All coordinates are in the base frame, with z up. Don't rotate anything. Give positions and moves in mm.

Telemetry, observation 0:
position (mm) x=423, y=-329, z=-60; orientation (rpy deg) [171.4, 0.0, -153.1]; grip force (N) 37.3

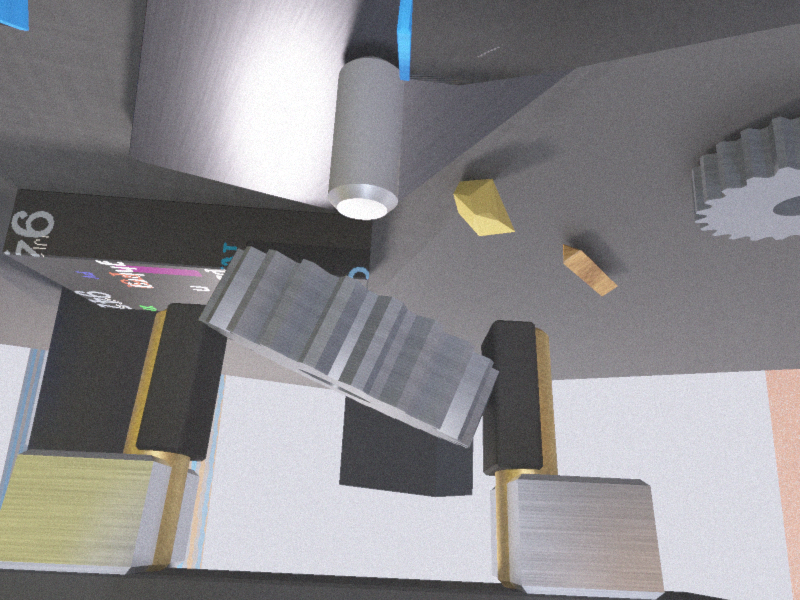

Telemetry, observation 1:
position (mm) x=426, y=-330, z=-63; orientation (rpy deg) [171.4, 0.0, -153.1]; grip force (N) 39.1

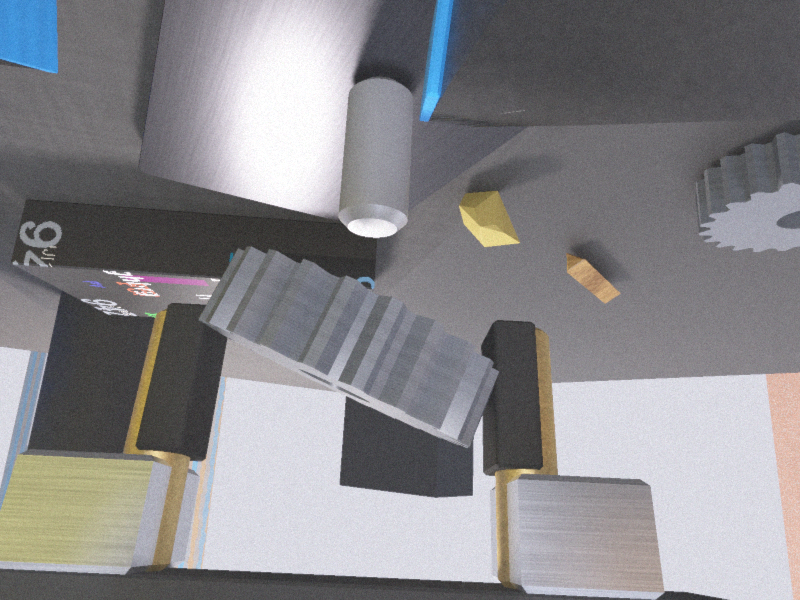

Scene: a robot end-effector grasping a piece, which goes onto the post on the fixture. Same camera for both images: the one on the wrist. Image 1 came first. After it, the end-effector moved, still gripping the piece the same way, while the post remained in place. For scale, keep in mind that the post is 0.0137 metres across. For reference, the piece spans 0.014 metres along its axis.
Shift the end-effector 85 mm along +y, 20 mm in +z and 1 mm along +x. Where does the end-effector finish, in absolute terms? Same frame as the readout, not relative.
x=427, y=-245, z=-43
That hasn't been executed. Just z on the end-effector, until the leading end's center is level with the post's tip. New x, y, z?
x=426, y=-330, z=-81
